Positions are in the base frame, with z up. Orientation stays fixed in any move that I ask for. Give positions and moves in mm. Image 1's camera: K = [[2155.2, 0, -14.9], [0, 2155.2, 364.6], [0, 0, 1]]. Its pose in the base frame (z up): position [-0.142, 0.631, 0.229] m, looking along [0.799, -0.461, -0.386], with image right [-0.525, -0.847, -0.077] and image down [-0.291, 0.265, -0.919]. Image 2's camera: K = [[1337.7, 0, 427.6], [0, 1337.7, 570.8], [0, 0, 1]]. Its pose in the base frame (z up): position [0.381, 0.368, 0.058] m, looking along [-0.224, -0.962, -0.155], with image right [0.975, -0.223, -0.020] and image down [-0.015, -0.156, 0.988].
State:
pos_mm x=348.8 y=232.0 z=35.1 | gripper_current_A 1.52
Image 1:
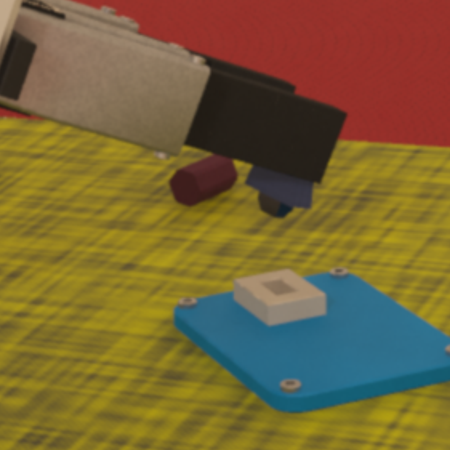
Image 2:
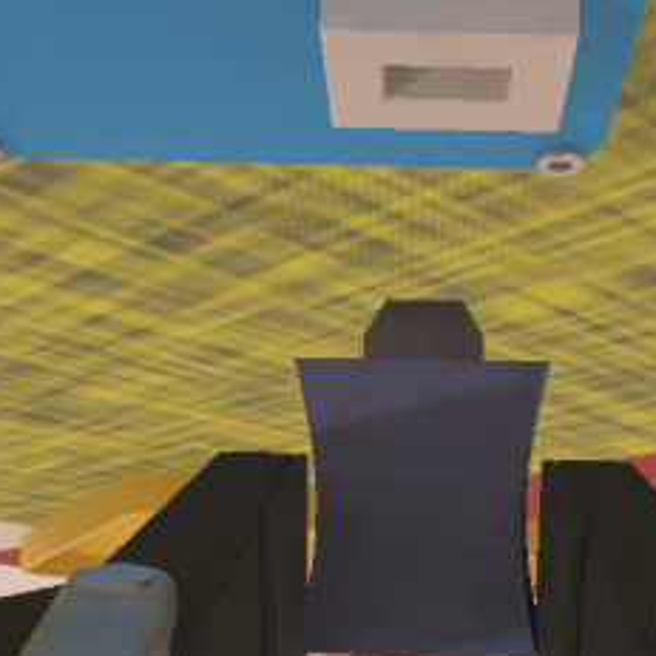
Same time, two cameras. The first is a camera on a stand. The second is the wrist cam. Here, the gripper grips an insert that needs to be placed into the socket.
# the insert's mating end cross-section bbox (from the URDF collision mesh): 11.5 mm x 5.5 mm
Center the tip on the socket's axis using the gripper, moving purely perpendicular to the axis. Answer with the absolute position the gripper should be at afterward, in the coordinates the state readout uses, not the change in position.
x=350.0 y=229.2 z=35.1
